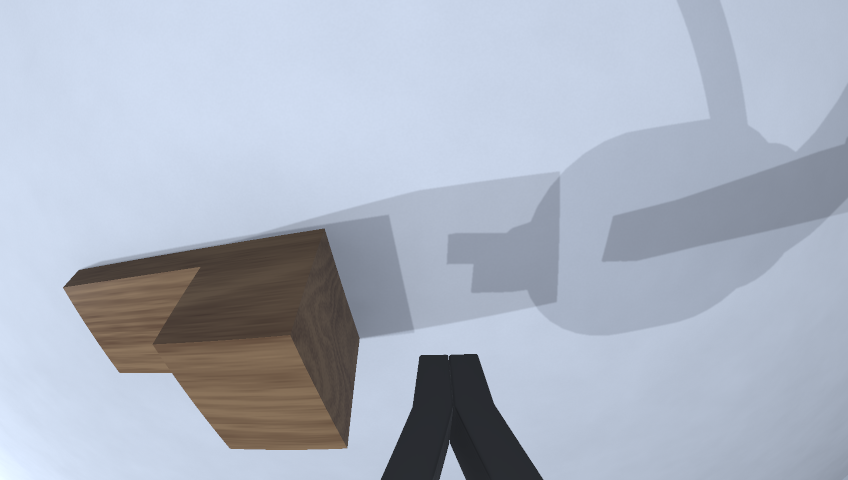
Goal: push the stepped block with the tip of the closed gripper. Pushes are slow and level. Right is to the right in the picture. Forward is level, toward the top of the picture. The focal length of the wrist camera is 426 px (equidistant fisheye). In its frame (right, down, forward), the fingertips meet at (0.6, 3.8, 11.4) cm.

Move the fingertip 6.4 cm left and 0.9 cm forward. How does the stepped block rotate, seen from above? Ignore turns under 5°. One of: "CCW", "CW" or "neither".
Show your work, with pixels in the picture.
The push goes from (447, 377) to (219, 352).
In the picture, it goes mostly left.
The center of mass is at (228, 334). Projected to the push's height, it's at (204, 389).
The push's line passes above the center of mass.
Pushing left, above the center of mass, turns it counterclockwise.
Answer: CCW
